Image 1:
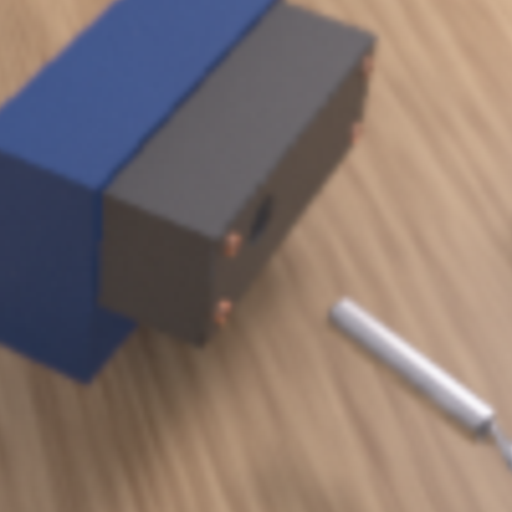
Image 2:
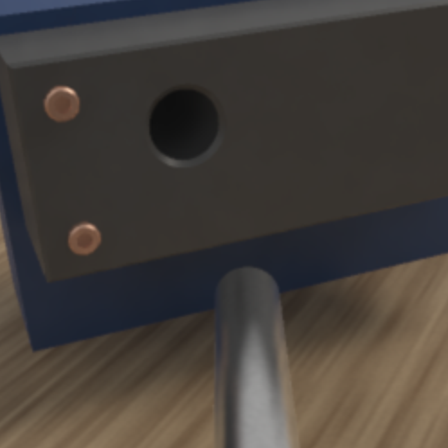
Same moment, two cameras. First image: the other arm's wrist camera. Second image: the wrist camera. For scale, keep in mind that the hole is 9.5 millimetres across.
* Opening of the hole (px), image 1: (262, 219)
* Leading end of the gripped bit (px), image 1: (335, 313)
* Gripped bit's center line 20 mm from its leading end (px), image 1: (411, 372)
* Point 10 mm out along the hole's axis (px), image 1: (309, 238)
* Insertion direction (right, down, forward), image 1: [-0.87, -0.37, 0.32]
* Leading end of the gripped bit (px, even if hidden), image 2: (247, 293)
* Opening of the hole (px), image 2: (186, 126)
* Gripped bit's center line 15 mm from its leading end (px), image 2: (251, 359)
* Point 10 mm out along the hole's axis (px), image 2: (209, 145)
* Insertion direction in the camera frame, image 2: [-0.33, -0.34, 0.88]
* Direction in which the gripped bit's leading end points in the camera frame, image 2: [-0.01, -0.40, 0.92]
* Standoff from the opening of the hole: 18 mm
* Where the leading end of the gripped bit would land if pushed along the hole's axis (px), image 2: (202, 241)
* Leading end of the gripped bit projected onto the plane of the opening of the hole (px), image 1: (254, 278)
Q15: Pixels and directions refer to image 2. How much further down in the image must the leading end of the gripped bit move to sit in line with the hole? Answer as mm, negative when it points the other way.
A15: -16
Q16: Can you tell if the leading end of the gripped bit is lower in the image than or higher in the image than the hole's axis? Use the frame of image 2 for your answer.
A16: Lower
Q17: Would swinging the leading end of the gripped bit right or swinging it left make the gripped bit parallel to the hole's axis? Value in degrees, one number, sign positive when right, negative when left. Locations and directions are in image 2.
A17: -19
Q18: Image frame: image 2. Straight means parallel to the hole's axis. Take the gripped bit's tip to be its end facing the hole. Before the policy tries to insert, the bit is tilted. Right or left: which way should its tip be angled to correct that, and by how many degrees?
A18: Left, 19 degrees
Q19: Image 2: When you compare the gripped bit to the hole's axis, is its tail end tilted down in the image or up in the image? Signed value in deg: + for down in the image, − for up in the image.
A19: 2
